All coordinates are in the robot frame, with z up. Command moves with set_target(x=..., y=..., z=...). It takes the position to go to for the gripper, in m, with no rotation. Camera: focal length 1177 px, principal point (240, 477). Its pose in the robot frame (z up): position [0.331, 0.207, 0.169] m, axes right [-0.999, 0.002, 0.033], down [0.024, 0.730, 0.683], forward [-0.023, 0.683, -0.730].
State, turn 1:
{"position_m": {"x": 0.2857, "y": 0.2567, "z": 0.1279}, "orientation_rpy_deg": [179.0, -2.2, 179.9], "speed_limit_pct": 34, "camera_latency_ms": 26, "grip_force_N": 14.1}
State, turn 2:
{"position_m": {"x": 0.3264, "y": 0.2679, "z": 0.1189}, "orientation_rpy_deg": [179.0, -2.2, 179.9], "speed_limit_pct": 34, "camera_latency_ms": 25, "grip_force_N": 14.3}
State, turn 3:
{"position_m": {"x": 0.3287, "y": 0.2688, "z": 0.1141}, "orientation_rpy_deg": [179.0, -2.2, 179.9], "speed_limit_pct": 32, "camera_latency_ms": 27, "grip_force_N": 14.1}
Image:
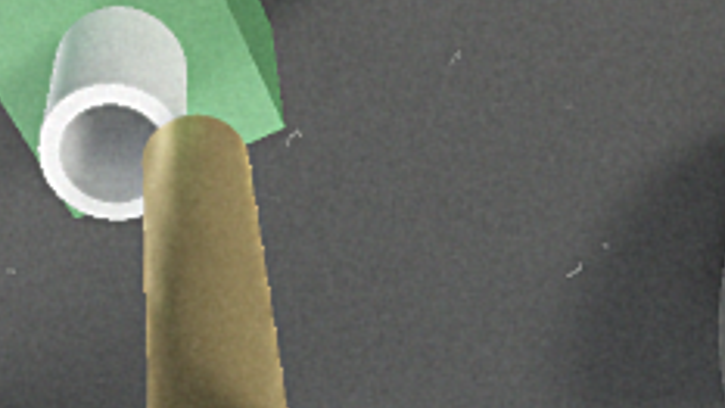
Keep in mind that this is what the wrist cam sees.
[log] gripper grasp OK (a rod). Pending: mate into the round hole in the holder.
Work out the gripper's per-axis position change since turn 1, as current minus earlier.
{"x": 0.0430, "y": 0.0121, "z": -0.0138}

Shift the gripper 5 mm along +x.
set_target(x=0.3337, y=0.2688, z=0.1141)
